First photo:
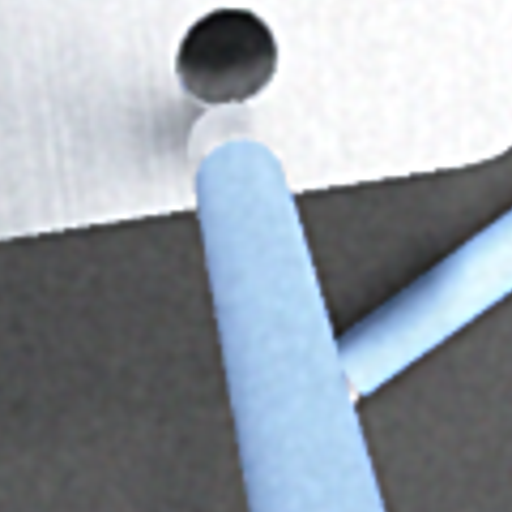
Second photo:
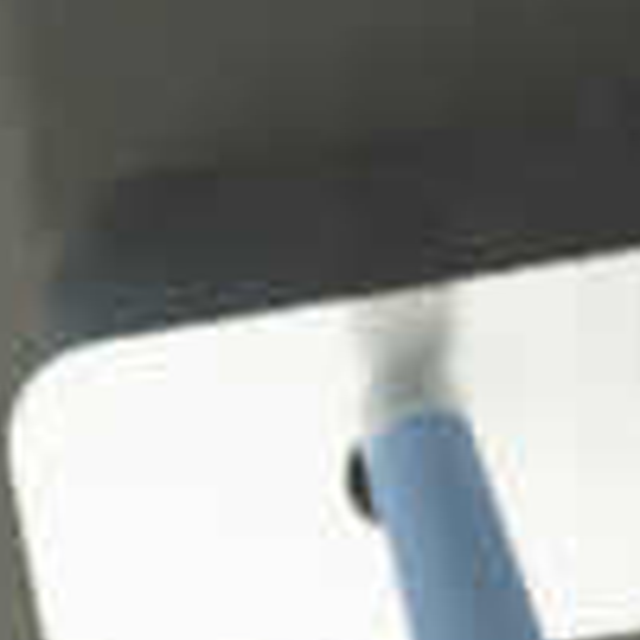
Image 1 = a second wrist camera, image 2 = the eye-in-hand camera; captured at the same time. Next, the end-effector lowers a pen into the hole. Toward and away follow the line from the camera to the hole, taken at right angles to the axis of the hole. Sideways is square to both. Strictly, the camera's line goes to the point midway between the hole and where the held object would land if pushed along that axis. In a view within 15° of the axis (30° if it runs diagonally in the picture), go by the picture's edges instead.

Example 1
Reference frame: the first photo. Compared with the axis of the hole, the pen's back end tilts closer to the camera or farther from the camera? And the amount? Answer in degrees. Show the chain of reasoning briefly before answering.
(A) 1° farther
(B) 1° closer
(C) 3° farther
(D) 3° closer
If it were straight, the pen would be seen about 19° from end-on
It's seen about 18° from end-on
Its back end leans 19 - 18 = 1° closer to the camera, so its leading end points farther from the camera
=> B
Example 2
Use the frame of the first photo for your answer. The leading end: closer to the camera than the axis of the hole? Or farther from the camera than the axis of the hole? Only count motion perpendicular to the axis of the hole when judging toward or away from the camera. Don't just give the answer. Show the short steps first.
The first photo: leading end at (229, 141), hole at (227, 59)
The second photo: leading end at (407, 405), hole at (404, 474)
Let g be the gap along the axis, d the offset away from the first photo's camera, and s the offset to the right in the first photo
s ≈ -1.8 mm
In the first photo it looks 6.4 mm out along the axis: 0.3 g + 0.95 d + 0.02 s = 6.4
In the second photo it looks -4.4 mm out along the axis: 0.34 g - 0.94 d + 0.1 s = -4.4
Solving: g = 3.4 mm, d = 5.7 mm
=> Farther
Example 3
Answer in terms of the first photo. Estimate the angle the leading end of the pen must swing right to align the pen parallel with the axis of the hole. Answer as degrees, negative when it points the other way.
-1
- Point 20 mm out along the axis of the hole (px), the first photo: (251, 135)
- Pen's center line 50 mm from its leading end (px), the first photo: (284, 379)
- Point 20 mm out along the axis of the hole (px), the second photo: (426, 580)
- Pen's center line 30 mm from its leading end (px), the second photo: (458, 578)
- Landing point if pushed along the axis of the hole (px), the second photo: (404, 390)
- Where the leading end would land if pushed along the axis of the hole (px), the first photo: (226, 128)
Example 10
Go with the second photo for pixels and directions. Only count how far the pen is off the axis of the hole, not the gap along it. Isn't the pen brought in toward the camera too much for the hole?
Yes
